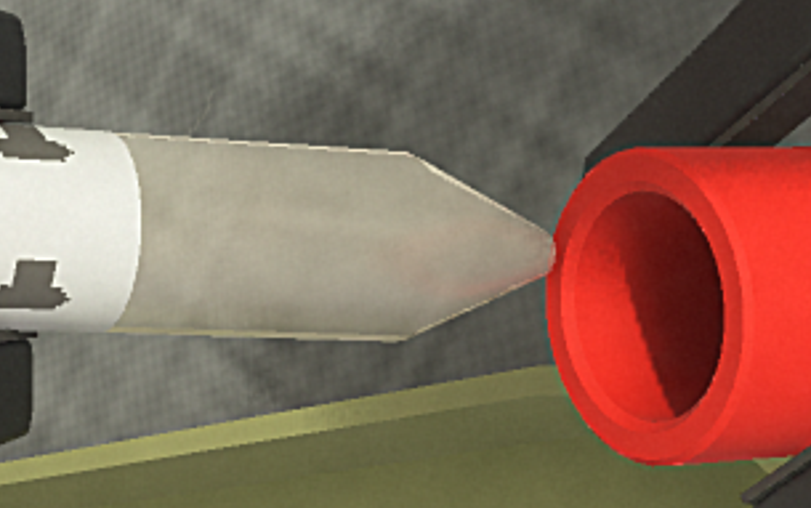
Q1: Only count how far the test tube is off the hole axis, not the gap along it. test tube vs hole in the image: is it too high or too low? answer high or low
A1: high

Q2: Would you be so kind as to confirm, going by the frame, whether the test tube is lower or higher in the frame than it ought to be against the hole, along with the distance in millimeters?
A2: Higher, 3.5 mm

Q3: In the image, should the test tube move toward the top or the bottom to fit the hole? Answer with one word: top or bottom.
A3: bottom

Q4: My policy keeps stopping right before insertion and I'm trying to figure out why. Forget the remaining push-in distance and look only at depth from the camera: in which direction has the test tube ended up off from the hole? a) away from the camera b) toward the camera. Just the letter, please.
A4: a

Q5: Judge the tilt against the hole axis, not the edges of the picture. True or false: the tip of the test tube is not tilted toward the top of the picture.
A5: True

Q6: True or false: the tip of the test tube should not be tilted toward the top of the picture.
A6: False
